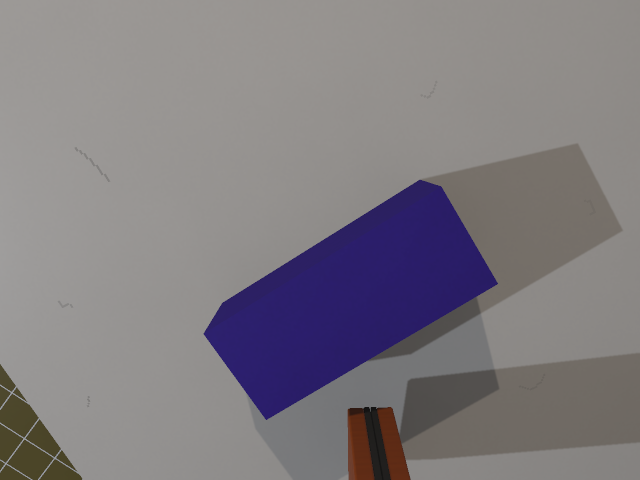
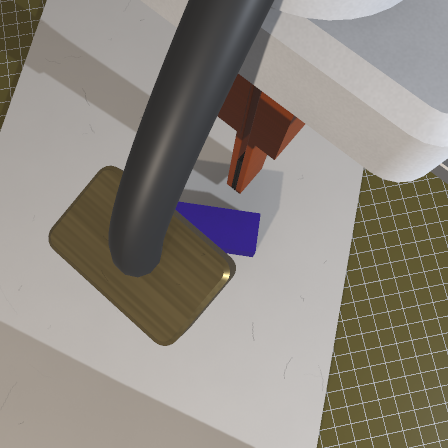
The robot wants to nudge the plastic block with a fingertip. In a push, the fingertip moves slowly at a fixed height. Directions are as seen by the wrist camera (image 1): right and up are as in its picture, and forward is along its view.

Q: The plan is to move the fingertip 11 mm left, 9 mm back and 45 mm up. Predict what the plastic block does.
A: It slides, and turns clockwise by about 45° (seen from above).
